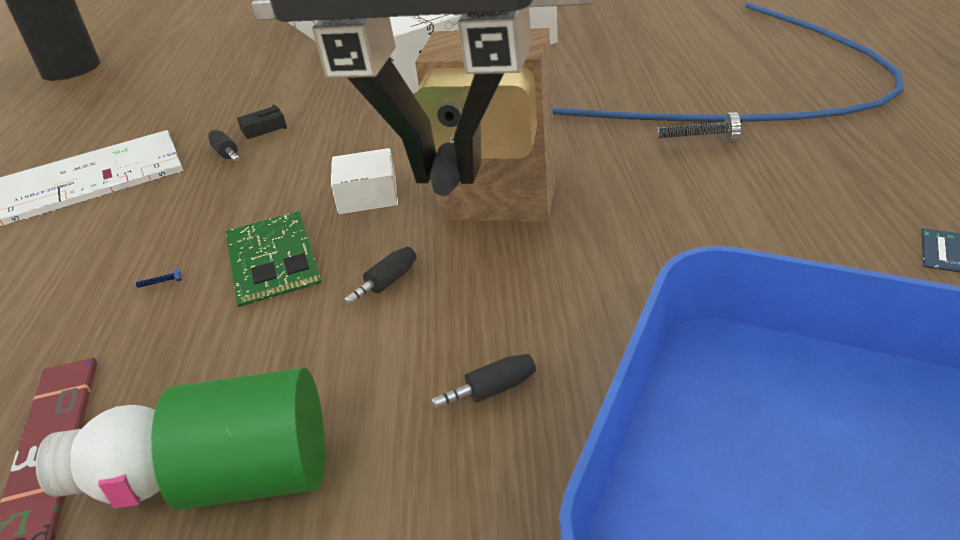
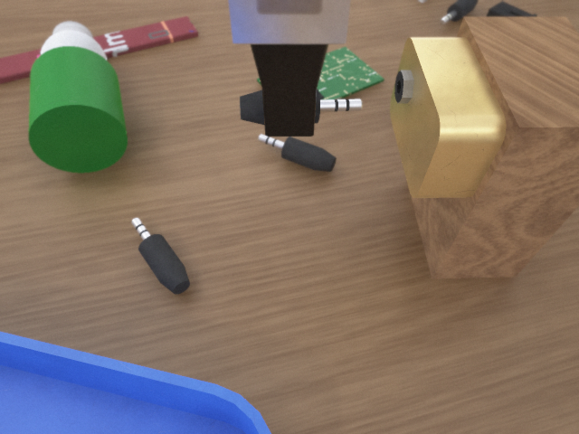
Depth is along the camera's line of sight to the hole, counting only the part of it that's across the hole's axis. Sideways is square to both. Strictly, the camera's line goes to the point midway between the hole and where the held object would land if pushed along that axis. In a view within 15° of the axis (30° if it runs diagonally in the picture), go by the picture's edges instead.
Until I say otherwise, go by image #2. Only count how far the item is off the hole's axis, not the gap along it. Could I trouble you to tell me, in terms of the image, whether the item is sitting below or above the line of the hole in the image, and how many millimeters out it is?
Below, 5.2 mm
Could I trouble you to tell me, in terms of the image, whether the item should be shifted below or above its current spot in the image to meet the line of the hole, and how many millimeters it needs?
Above, 5.2 mm
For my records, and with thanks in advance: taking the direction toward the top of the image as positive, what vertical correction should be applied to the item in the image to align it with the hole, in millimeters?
+5.2 mm
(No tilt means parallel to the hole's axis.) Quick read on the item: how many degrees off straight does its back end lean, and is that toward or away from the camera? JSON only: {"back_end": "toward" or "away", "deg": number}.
{"back_end": "toward", "deg": 6}
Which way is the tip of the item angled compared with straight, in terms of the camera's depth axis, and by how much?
Away from the camera, 6°
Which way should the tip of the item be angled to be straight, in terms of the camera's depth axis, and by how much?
Toward the camera, 6°
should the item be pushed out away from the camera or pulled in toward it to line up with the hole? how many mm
pushed out away from the camera, 1.8 mm
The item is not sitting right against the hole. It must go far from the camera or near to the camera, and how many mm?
Far from the camera, by 1.8 mm.
